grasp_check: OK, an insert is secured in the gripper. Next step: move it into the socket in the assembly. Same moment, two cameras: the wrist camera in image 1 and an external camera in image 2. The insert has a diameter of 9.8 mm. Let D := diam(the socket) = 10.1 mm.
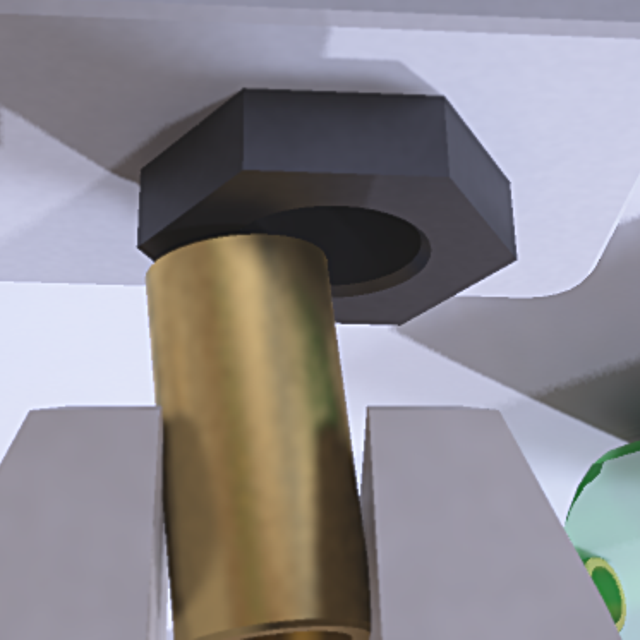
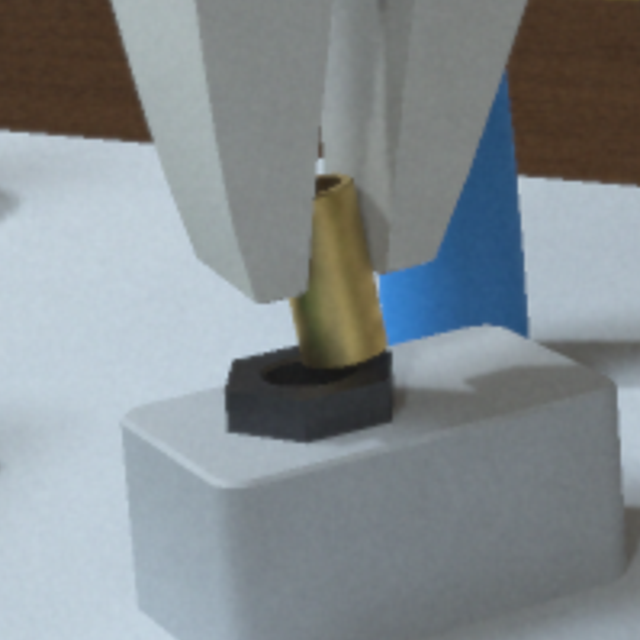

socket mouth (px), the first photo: (328, 254)
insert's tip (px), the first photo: (236, 271)
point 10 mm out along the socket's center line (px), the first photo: (332, 433)
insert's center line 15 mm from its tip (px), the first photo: (267, 556)
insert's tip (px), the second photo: (345, 352)
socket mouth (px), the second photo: (309, 370)
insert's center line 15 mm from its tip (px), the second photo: (317, 223)
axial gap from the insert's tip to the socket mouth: 0.8 mm
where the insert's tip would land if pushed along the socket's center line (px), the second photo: (345, 359)
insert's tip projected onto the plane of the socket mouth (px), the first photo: (236, 257)
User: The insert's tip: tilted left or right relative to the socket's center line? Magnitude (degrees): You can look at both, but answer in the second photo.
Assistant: right, 8 deg
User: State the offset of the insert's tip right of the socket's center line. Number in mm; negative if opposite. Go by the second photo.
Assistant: 4.1
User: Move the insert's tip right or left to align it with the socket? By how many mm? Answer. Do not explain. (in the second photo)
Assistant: left, 4.1 mm
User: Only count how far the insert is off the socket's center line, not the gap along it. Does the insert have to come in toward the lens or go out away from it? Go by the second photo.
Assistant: in
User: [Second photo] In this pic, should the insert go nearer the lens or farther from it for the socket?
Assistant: Nearer
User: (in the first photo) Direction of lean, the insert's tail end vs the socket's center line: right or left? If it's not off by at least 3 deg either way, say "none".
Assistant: right
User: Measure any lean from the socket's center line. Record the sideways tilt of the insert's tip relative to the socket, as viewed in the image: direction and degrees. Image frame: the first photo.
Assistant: Left, 6°
